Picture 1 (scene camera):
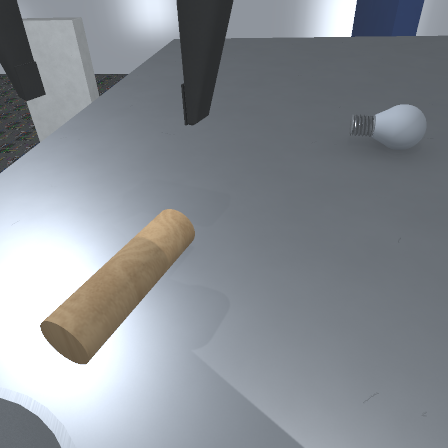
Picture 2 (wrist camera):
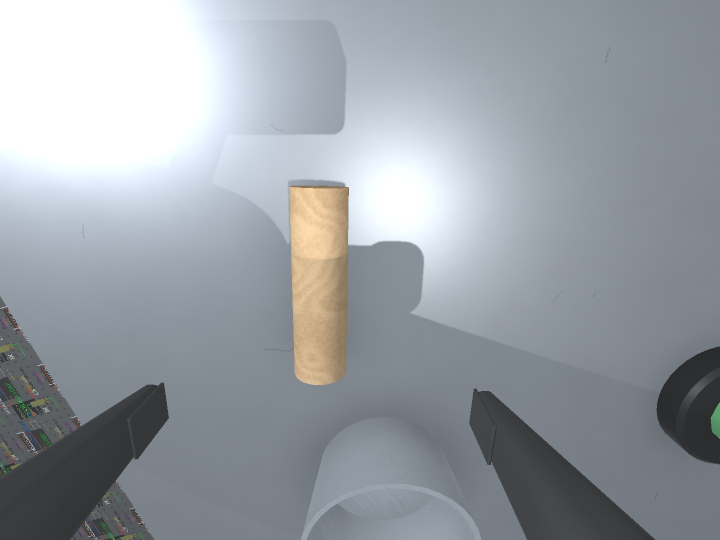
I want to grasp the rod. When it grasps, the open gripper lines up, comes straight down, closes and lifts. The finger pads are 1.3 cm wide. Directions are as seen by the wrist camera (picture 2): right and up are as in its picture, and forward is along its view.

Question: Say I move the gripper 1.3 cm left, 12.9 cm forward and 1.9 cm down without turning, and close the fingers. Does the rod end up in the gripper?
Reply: Yes

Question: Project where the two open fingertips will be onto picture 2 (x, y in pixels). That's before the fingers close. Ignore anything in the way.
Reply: (252, 358) and (393, 361)

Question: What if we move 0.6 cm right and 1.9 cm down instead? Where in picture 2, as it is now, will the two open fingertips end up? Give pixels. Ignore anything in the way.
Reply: (185, 460) and (489, 465)

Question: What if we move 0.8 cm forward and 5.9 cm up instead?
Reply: (180, 217) and (463, 224)

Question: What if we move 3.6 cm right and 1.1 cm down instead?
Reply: (283, 434) and (586, 439)

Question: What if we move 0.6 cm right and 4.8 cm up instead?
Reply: (184, 246) and (489, 254)

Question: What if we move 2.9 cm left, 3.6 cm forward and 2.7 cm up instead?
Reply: (145, 303) and (375, 308)

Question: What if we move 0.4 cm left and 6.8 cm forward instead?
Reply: (232, 351) and (421, 354)

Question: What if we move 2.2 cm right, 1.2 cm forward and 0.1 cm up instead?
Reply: (248, 383) and (522, 388)
